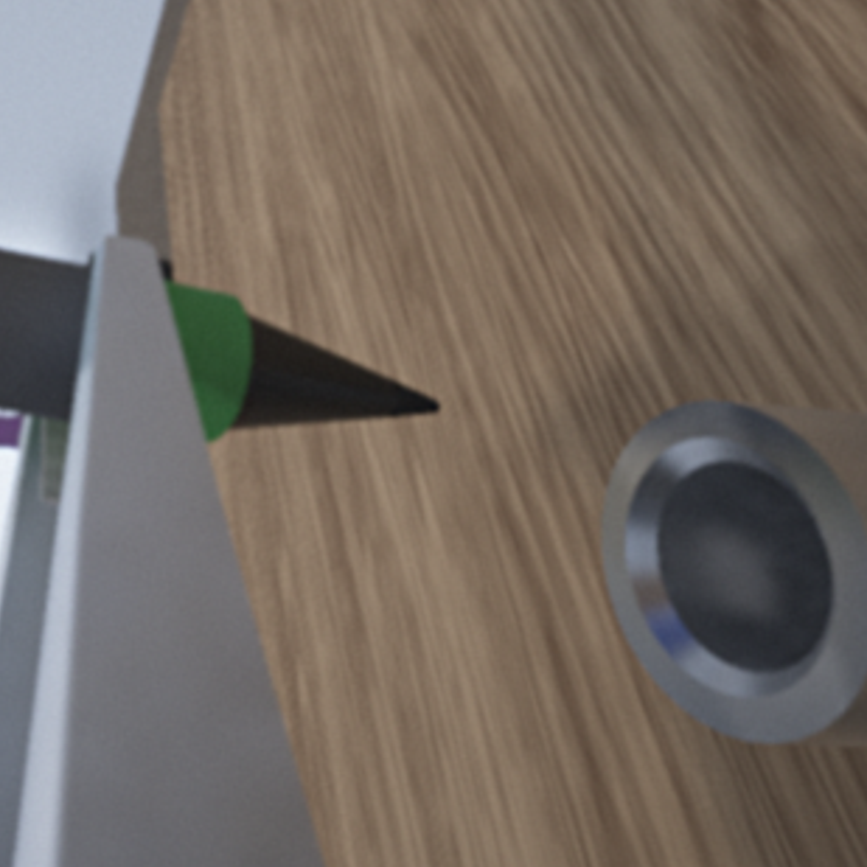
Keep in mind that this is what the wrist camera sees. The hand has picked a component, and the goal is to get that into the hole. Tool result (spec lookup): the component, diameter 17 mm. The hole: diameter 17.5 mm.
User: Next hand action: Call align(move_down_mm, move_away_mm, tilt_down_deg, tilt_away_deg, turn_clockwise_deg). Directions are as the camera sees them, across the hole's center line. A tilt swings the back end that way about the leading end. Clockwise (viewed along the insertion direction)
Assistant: align(13.4, -30.1, 4, 9, 0)
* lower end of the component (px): (435, 406)
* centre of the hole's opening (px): (715, 562)
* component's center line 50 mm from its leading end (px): (37, 335)
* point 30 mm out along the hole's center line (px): (385, 543)
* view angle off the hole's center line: 47.5°
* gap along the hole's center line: 9 mm
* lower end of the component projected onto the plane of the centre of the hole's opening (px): (502, 412)
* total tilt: 9.9°
